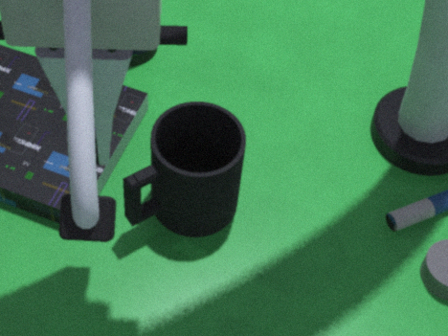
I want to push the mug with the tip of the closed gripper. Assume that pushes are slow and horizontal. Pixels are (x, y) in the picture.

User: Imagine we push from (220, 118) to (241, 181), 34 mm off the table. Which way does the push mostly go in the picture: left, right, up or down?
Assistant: down

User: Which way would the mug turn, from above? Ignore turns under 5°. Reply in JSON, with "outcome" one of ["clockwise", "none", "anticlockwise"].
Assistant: {"outcome": "clockwise"}
